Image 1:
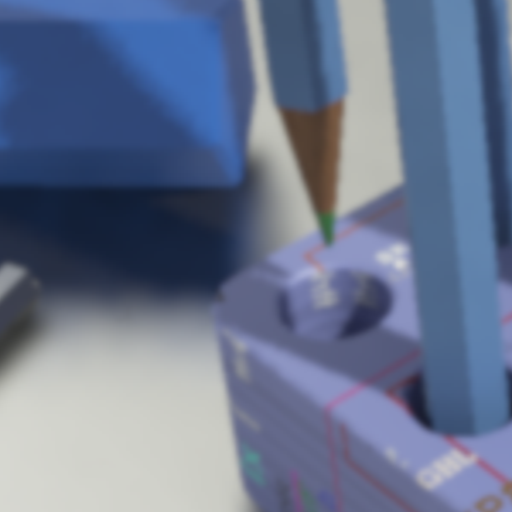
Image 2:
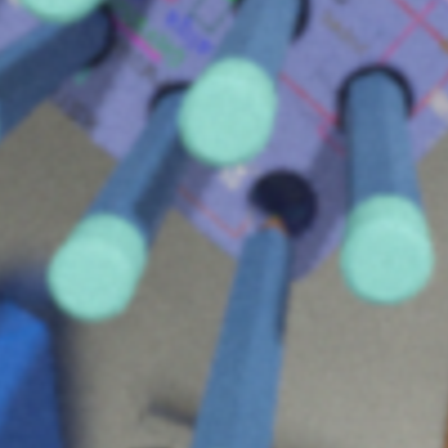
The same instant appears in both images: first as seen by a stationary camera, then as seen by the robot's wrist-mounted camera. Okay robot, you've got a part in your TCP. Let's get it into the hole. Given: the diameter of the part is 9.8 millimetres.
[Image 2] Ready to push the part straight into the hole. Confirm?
Yes. It's lined up and straight, so push it straight in.
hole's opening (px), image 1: (335, 300)
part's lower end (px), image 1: (329, 244)
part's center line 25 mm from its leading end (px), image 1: (305, 66)
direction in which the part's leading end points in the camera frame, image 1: [0.08, 0.85, 0.53]
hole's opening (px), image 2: (280, 207)
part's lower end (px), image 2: (274, 218)
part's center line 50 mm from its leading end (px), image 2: (256, 312)
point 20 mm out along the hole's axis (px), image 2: (275, 237)
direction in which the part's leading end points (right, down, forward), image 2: [0.17, -0.45, 0.88]
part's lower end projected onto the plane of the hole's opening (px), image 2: (276, 207)
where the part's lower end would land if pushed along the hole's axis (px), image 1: (335, 295)
